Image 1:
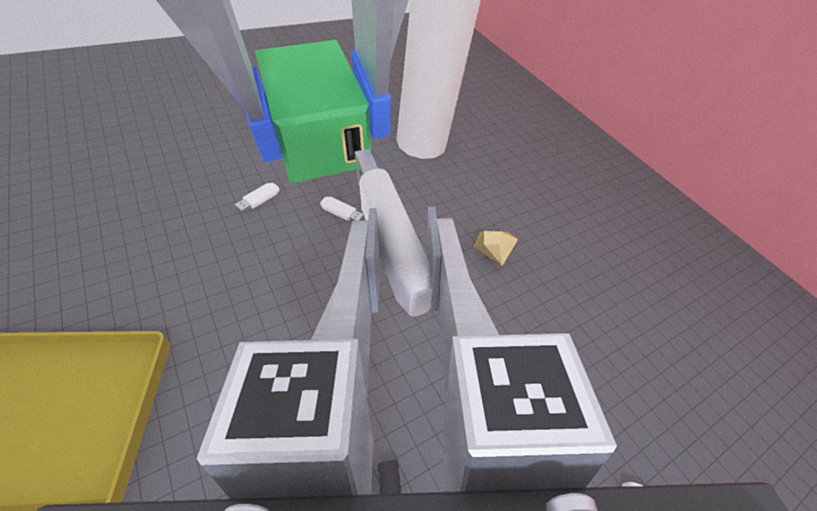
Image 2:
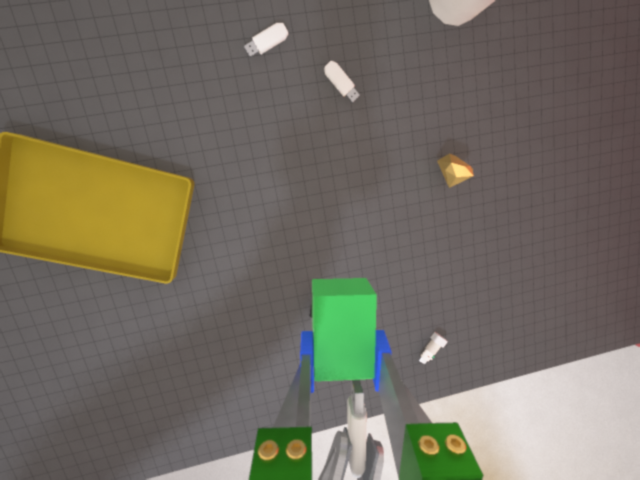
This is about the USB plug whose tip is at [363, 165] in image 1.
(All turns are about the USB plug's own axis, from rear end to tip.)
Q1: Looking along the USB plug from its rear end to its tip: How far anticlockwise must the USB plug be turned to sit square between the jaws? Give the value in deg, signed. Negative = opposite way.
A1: 2

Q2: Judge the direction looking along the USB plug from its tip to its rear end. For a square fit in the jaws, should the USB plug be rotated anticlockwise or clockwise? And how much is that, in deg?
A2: 2° clockwise
